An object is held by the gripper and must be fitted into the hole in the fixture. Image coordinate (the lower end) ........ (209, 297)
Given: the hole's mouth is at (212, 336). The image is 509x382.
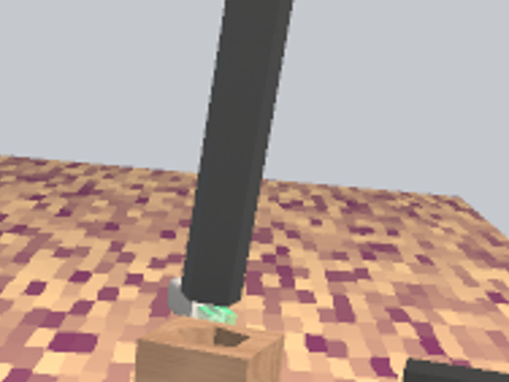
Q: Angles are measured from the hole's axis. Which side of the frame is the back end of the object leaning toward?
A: Right

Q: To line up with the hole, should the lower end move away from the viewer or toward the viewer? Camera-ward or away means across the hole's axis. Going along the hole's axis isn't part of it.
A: toward
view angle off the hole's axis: 75 degrees
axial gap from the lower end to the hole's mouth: 5.7 mm
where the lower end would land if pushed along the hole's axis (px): (207, 322)
